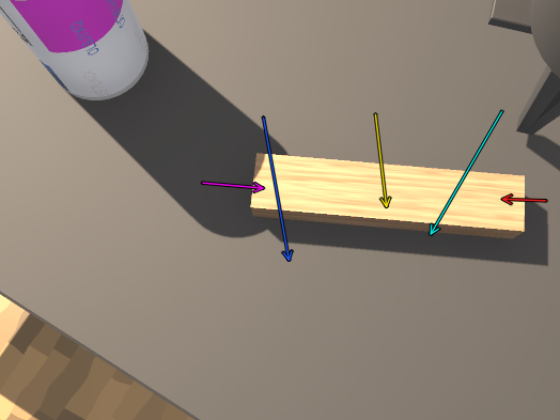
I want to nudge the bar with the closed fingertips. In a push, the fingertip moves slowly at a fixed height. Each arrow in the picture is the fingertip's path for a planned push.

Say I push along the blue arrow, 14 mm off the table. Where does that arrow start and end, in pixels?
From [263, 117] to [288, 260]

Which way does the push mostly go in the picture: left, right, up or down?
down

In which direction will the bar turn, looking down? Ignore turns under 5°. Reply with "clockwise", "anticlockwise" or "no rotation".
anticlockwise
